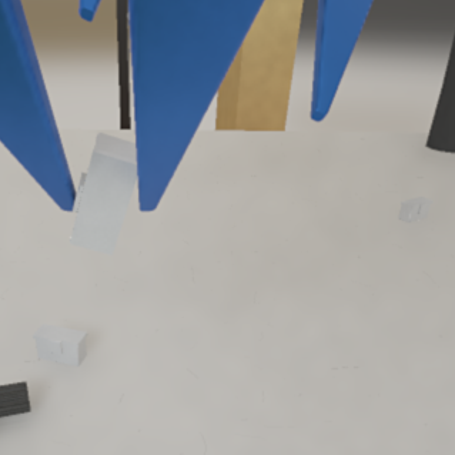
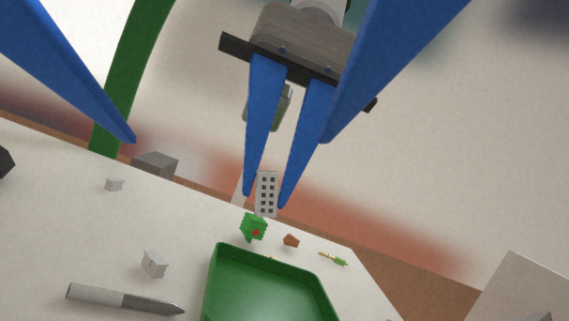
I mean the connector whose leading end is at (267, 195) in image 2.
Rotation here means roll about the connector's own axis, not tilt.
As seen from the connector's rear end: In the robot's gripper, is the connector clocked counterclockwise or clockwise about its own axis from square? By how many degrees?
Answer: 17.8 degrees clockwise
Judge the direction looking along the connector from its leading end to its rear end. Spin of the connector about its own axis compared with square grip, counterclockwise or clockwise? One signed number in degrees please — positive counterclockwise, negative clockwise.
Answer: 17.8
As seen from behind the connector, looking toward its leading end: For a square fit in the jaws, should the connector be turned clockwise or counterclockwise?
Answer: counterclockwise
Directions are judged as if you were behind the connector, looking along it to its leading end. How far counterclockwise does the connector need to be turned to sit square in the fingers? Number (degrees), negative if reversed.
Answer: 17.8
